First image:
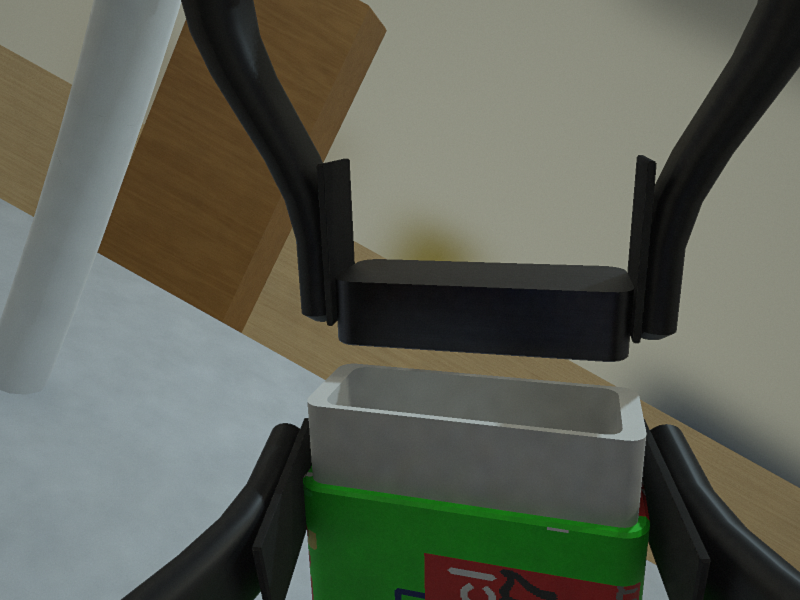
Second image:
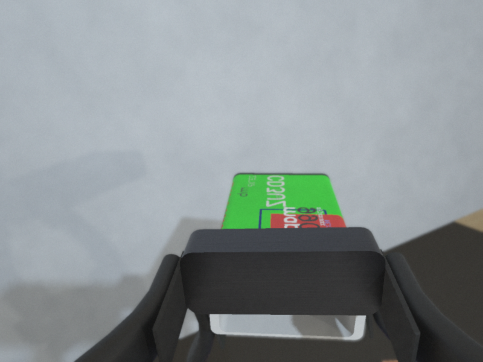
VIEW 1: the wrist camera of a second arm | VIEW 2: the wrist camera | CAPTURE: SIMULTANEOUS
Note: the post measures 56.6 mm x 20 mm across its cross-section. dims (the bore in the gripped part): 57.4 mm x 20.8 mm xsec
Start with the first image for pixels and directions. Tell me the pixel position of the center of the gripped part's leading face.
[480, 335]
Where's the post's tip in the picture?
[471, 396]
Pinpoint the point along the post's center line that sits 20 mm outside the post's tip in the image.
[472, 287]
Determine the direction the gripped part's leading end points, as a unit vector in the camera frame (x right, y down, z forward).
[0.02, 0.96, 0.27]
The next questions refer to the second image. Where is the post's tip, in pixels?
[286, 316]
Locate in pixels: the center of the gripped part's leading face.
[279, 257]
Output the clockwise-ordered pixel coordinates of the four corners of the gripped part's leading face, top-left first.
[187, 228], [374, 226], [369, 286], [195, 286]
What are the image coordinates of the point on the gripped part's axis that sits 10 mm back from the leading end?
[280, 276]
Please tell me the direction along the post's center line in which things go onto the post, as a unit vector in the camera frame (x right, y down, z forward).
[0.08, -0.40, 0.91]
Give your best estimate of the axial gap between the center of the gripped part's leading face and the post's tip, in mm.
1.9
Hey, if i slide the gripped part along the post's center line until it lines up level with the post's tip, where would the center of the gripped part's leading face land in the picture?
[279, 254]
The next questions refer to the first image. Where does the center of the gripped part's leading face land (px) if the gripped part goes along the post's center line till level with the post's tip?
[479, 343]
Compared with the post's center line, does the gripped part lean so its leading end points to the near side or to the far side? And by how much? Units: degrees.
1° to the near side
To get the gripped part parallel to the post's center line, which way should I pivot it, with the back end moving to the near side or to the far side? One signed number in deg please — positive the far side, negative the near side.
-1
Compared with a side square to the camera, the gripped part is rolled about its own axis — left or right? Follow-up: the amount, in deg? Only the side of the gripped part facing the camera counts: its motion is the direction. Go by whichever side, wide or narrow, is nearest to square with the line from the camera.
6° left
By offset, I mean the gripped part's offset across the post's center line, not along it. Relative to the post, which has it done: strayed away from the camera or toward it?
away
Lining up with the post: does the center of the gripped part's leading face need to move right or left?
left
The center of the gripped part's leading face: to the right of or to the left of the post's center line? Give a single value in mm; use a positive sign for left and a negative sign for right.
-1.4
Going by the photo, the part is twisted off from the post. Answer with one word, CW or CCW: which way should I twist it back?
CW
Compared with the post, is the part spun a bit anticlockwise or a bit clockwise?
anticlockwise
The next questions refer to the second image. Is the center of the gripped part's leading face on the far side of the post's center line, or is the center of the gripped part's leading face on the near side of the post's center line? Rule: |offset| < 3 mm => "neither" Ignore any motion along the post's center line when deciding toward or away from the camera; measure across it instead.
near side
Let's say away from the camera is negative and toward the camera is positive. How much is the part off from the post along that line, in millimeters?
+27.1 mm
